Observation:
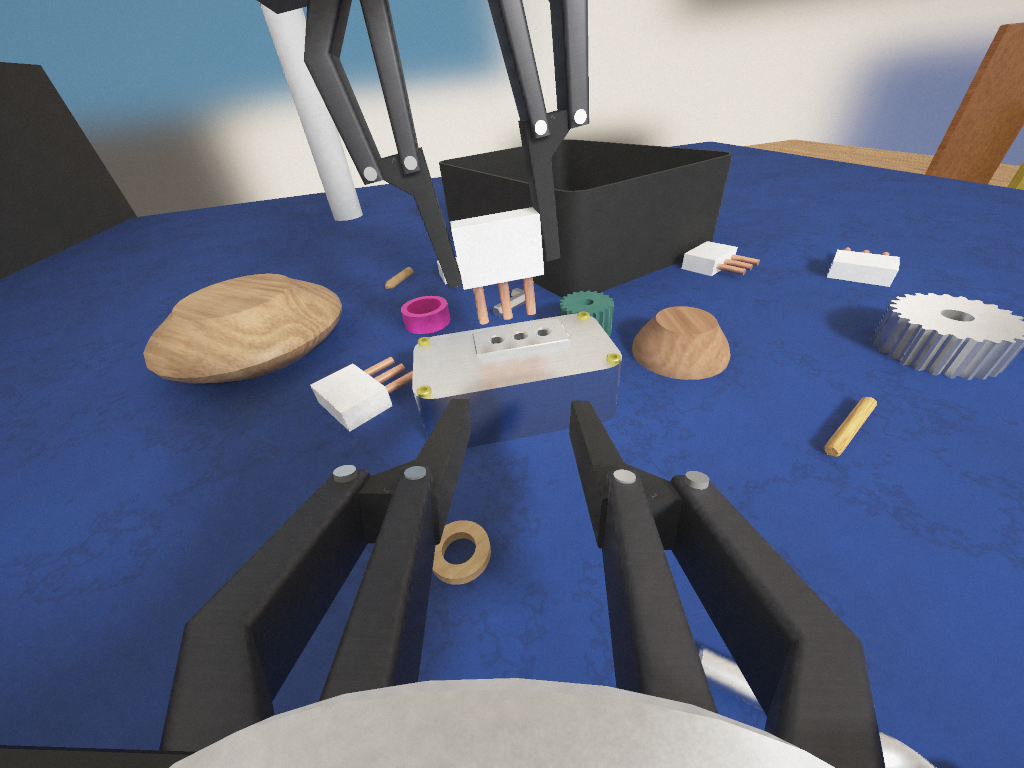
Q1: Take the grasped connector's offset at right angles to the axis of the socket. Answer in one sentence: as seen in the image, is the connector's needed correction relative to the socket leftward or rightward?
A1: Its needed correction is rightward.
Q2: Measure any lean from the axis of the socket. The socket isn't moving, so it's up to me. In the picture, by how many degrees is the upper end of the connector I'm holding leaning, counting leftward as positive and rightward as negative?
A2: 2°
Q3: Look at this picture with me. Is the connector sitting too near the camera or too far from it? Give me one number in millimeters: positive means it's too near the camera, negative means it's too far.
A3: -3.8 mm
